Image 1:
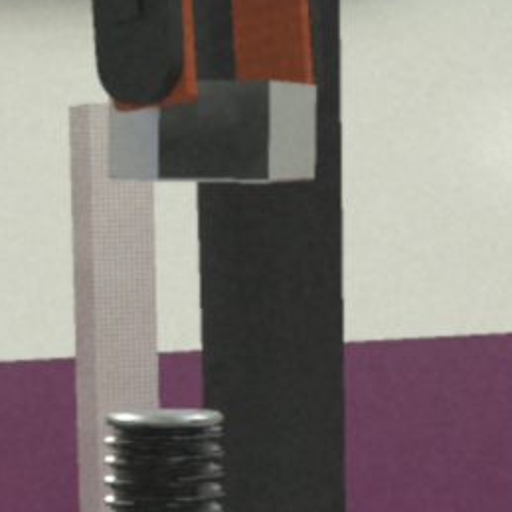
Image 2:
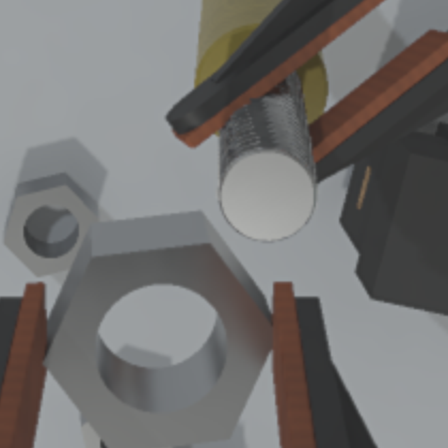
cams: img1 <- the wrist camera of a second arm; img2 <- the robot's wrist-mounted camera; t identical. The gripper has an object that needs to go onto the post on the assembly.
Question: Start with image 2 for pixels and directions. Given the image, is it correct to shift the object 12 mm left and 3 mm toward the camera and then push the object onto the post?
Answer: No. That move goes the wrong way. Tilt the object's rear end 6° left and 5° away from the camera, pivoting on its leading end. Shift the object 12 mm right and 3 mm toward the camera. Then slide it straight on.
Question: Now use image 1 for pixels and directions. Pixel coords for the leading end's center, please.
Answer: [211, 179]
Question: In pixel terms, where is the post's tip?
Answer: [163, 412]
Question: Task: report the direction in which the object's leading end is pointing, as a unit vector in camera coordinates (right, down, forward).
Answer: [-0.01, 1.00, 0.08]
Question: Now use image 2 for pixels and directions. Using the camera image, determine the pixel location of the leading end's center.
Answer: [155, 308]
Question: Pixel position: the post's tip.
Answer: [267, 196]
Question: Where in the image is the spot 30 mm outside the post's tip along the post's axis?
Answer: [274, 315]
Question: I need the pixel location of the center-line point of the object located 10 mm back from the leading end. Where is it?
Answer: [161, 348]
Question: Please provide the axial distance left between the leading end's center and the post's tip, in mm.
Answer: 24 mm
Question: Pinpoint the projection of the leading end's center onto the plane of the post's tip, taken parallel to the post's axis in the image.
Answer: [167, 214]
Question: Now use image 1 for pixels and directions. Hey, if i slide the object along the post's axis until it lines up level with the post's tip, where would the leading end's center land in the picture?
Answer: [211, 405]
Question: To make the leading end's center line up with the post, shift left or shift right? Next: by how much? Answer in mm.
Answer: Left, 5 mm
